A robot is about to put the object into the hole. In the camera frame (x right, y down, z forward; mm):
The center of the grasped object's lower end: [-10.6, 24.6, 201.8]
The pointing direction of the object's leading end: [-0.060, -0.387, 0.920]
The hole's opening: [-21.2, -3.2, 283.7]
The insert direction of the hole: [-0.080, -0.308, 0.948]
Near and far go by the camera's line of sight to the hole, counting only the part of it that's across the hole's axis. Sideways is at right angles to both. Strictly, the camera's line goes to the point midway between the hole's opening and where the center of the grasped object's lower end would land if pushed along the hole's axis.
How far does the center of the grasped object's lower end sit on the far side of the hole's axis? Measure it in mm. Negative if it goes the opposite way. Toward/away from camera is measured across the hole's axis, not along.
1
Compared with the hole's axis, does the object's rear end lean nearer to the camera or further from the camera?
further
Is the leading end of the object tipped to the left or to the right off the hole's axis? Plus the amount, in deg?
1° right
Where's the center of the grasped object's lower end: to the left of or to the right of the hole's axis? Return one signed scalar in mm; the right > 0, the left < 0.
4
